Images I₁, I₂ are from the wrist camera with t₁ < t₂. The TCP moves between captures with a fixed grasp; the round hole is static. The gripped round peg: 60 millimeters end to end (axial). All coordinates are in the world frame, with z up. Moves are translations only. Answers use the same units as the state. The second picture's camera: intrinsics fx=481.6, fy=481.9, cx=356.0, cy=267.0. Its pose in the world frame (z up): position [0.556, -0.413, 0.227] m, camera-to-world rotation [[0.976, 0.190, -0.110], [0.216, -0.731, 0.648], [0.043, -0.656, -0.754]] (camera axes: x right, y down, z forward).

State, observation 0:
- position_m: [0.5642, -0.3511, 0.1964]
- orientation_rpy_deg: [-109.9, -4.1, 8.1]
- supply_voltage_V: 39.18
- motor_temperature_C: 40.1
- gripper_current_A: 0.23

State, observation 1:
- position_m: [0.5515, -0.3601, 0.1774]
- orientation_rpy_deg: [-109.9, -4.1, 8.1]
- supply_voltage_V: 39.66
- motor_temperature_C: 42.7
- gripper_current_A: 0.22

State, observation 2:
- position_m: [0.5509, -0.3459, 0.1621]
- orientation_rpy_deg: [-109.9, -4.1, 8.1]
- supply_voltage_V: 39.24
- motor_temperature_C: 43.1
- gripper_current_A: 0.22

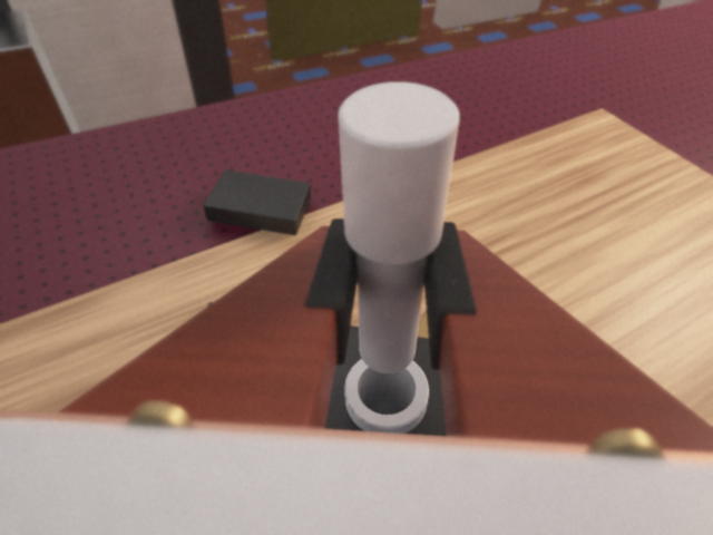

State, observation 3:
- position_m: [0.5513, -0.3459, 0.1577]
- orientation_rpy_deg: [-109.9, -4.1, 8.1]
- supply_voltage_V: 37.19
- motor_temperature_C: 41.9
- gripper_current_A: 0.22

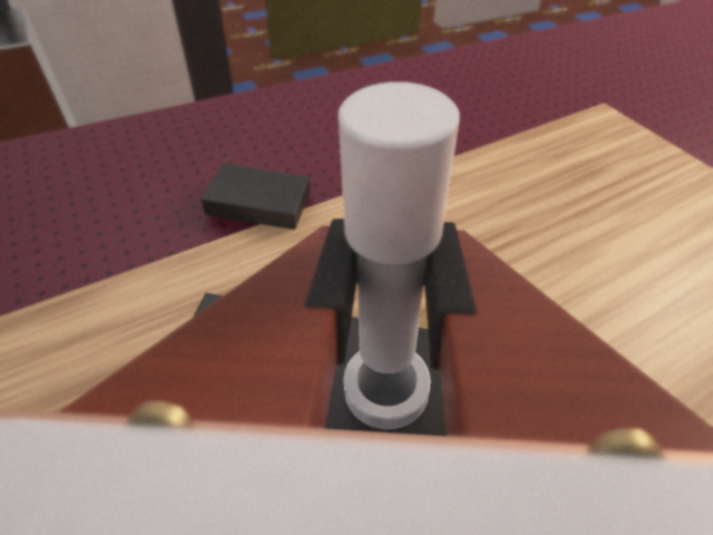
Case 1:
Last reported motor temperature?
41.9 C
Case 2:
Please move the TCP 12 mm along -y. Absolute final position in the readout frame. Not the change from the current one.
[0.5513, -0.3579, 0.1577]
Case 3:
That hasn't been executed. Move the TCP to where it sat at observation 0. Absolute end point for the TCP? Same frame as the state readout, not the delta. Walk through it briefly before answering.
Now at [0.5513, -0.3459, 0.1577]
Move by [0.0129, -0.0052, 0.0387]
x: 0.5513 + 0.0129 = 0.5642
y: -0.3459 - 0.0052 = -0.3511
z: 0.1577 + 0.0387 = 0.1964
So: [0.5642, -0.3511, 0.1964]
